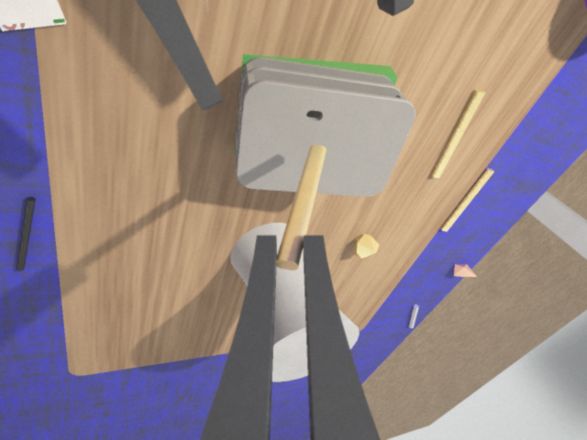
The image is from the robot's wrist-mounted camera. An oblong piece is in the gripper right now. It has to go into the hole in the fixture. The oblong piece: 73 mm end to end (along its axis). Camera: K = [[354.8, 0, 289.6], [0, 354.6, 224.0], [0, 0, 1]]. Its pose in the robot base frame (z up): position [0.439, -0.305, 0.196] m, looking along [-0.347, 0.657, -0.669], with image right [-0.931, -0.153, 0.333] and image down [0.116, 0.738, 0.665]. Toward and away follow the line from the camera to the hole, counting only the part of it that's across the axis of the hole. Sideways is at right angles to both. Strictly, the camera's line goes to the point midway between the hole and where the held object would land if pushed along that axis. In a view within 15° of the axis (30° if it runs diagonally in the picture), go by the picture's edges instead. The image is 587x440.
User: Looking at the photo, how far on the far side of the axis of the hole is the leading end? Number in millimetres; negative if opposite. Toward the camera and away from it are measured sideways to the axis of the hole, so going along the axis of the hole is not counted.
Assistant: 11
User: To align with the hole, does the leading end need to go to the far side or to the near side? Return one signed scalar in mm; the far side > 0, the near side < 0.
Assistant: -11
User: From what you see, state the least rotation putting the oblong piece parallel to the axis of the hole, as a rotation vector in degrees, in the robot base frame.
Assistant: [5, -18, -1]
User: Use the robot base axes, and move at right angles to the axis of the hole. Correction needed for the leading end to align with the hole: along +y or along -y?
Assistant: -y
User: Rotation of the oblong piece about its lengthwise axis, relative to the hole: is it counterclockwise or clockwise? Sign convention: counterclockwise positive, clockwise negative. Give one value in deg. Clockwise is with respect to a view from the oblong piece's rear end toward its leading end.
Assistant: 11
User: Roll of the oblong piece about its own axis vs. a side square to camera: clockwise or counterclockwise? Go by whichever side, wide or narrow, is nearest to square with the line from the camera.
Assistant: Counterclockwise
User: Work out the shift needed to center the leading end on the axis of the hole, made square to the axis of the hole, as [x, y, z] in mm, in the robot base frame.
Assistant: [1.5, -11.4, -0.4]
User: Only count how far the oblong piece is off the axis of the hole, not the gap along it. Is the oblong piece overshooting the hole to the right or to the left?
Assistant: left
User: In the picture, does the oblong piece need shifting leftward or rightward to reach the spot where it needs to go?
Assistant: It needs shifting rightward.
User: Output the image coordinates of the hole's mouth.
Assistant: [314, 115]
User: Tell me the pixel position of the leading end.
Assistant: [317, 149]
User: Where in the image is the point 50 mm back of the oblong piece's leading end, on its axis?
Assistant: [299, 218]
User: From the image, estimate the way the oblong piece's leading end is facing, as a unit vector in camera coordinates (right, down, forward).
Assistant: [0.20, -0.69, 0.70]
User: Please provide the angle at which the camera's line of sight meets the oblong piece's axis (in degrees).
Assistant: 33°
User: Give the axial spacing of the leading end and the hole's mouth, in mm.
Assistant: 13 mm
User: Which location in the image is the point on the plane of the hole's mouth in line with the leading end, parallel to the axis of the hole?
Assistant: [313, 136]
